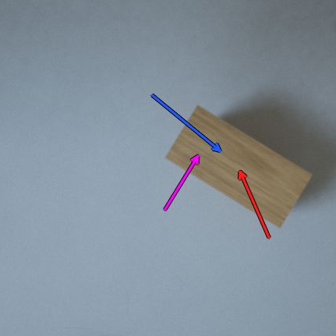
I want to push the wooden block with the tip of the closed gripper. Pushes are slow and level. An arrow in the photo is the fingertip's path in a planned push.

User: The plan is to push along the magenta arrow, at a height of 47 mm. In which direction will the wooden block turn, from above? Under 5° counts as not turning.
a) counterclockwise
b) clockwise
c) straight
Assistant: b
